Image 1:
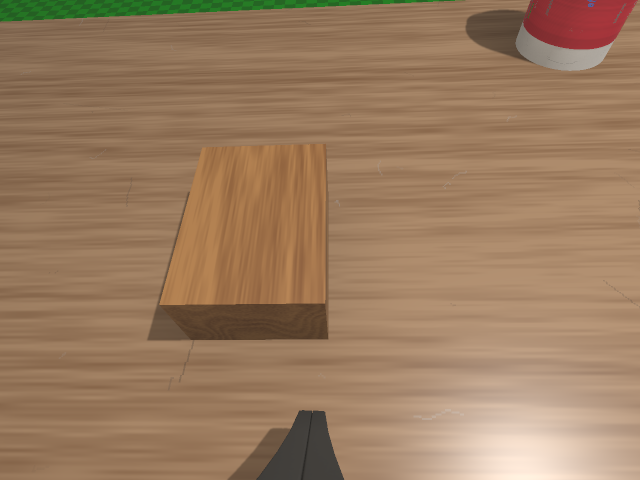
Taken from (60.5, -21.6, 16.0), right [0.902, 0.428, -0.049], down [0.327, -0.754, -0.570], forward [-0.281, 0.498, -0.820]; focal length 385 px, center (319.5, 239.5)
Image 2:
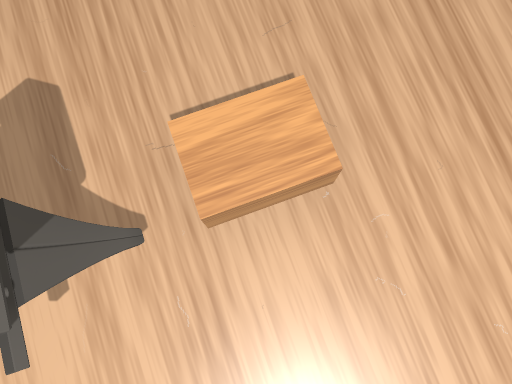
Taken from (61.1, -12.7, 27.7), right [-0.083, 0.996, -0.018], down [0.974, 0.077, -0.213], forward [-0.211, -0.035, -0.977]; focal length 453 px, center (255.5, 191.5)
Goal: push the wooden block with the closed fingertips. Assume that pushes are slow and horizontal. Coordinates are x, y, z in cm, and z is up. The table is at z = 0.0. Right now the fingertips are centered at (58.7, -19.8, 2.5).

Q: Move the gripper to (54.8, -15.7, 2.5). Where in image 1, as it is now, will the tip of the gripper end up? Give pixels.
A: (272, 272)

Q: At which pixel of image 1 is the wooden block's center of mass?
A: (261, 237)

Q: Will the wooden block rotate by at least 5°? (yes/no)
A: no
